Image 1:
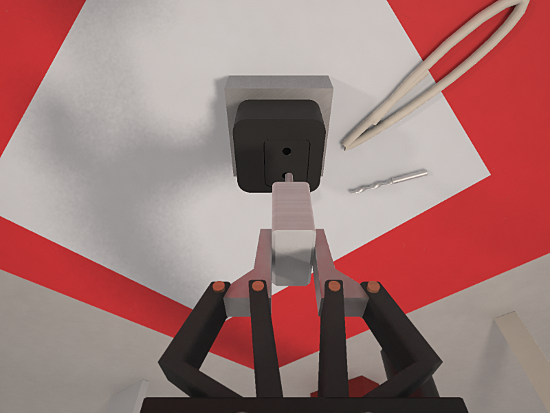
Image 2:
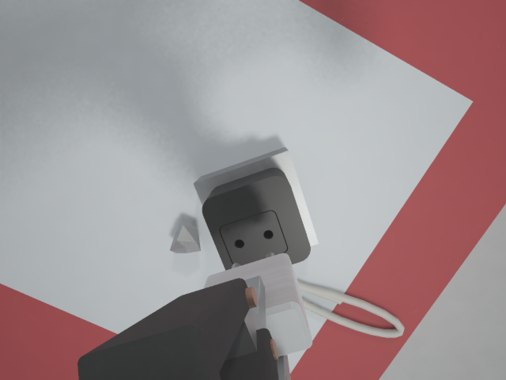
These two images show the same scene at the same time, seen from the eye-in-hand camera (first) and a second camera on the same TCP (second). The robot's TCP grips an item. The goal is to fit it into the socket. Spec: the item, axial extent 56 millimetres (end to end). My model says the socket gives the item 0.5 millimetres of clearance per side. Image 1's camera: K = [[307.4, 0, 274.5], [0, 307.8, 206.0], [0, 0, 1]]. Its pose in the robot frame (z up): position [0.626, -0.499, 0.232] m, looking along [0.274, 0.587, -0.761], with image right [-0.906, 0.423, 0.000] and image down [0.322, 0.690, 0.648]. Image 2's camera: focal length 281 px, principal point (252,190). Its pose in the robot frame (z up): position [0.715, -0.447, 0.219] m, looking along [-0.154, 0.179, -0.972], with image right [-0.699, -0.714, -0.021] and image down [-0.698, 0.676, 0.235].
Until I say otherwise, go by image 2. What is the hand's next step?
It's lined up and straight, so push it straight in.
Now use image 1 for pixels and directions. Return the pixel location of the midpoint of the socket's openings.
(286,164)
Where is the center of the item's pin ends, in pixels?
(288,188)
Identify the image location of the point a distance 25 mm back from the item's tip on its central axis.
(290,216)
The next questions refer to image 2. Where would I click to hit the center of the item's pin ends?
(253,260)
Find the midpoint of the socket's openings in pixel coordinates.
(253,239)
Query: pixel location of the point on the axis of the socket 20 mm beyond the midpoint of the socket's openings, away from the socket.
(253,254)
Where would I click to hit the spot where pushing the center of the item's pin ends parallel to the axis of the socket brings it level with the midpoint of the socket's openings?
(254,240)
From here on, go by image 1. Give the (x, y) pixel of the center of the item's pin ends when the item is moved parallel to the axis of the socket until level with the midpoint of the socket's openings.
(287,164)
